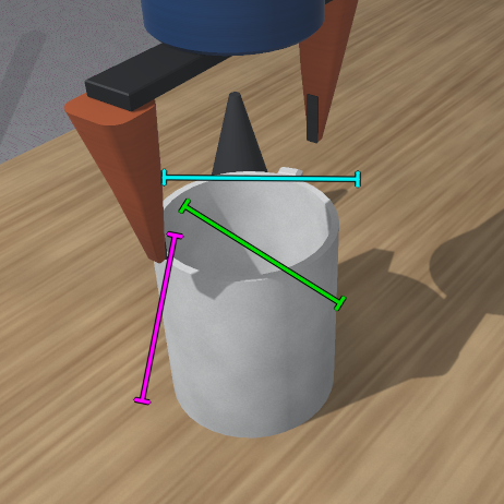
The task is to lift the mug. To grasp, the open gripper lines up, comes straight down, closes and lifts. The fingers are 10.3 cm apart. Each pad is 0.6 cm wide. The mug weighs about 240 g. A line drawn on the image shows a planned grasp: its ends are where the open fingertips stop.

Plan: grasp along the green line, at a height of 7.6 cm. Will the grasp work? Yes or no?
Yes
